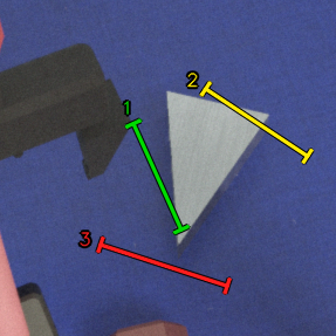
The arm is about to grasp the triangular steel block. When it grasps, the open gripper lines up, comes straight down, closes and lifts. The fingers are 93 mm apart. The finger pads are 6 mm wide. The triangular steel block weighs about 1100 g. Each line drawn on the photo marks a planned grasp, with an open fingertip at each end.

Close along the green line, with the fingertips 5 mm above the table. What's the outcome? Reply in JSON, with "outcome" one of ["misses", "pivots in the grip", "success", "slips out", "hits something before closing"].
{"outcome": "hits something before closing"}
